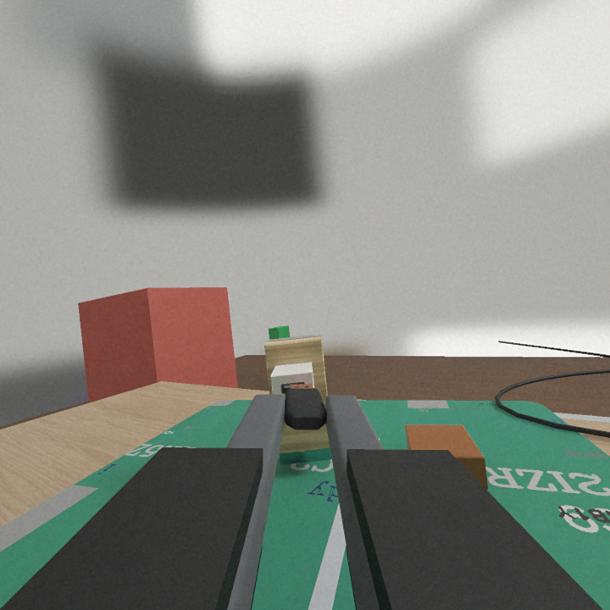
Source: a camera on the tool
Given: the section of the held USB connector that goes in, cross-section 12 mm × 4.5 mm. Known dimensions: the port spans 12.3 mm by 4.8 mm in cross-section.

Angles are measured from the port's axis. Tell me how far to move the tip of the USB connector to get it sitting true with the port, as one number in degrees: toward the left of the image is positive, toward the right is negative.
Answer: -4°
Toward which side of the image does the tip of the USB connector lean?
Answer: Left
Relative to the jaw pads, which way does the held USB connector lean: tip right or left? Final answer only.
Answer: Left
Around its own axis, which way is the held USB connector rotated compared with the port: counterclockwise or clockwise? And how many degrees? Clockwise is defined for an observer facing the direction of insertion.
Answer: 7° clockwise
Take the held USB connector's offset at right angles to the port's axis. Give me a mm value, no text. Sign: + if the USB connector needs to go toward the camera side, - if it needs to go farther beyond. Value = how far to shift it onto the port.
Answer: -1.0
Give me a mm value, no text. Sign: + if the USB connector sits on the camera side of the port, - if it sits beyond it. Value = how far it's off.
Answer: 1.0
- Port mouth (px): [293, 388]
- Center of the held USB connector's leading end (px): [301, 388]
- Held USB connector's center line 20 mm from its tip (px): [303, 400]
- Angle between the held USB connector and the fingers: 4°
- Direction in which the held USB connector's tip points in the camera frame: [-0.06, -0.01, 1.00]
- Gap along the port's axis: 1.8 mm
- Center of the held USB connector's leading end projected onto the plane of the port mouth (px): [301, 387]
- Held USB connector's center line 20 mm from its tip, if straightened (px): [300, 400]
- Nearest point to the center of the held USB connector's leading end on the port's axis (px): [292, 389]
